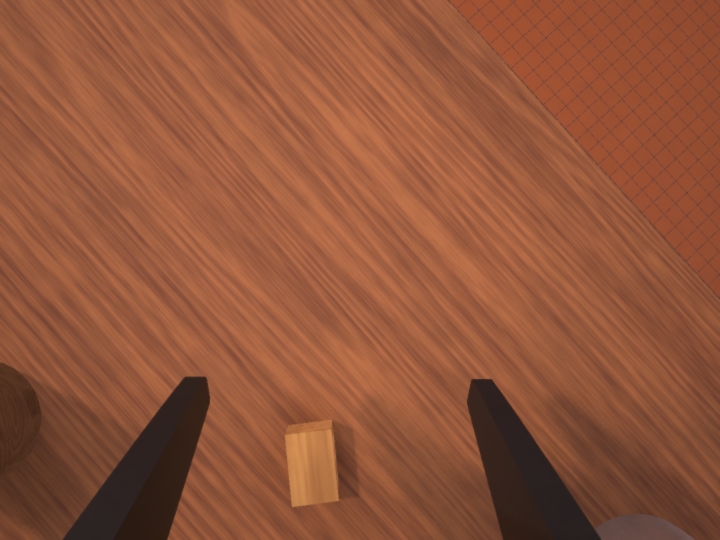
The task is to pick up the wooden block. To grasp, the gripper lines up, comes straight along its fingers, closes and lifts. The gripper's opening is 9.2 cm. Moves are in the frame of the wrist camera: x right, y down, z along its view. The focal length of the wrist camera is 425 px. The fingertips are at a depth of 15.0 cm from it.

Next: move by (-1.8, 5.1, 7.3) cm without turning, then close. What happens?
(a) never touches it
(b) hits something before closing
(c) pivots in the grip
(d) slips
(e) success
e
